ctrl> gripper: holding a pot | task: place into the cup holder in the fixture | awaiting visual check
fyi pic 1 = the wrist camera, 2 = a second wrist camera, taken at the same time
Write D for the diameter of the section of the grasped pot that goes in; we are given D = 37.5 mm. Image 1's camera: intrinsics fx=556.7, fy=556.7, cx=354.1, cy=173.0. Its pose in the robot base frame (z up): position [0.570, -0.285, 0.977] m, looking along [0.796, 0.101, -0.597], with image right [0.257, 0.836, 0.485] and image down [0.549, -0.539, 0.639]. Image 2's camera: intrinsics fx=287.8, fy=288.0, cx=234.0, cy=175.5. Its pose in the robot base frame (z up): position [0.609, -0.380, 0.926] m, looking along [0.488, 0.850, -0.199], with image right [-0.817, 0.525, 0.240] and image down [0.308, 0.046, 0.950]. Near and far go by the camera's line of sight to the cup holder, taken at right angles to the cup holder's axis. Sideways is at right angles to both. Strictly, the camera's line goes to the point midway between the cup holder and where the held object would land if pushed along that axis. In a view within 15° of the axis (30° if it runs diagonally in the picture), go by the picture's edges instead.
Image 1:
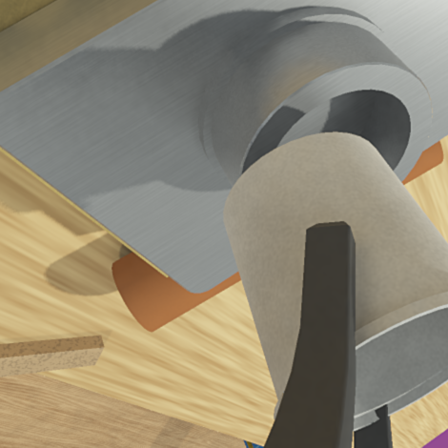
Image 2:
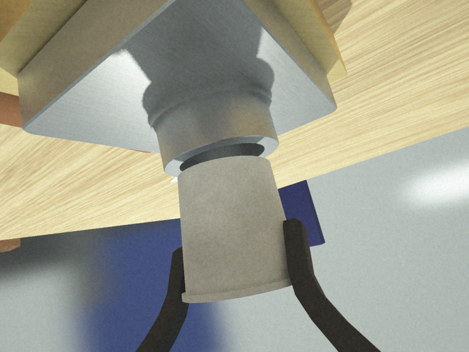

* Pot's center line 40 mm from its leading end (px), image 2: (242, 276)
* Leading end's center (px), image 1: (306, 196)
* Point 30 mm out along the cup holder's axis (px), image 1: (409, 245)
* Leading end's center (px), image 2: (224, 172)
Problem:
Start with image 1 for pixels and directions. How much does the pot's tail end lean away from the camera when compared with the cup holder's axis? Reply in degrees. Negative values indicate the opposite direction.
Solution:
1
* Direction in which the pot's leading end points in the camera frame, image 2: [-0.17, -0.95, 0.26]
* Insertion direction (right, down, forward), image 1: [-0.48, -0.64, 0.60]
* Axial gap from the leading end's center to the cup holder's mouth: 9 mm
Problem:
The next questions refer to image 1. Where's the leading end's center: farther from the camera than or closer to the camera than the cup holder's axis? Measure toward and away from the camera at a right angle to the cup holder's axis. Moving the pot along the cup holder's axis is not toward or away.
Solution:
Closer
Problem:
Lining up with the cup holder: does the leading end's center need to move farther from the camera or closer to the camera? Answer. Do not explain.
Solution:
Farther
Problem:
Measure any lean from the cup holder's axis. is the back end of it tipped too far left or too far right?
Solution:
left
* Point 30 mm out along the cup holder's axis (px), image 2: (238, 224)
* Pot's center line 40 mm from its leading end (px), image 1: (388, 355)
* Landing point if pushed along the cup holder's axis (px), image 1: (289, 169)
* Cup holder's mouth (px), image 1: (342, 158)
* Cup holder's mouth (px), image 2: (222, 159)
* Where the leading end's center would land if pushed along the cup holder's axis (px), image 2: (219, 151)
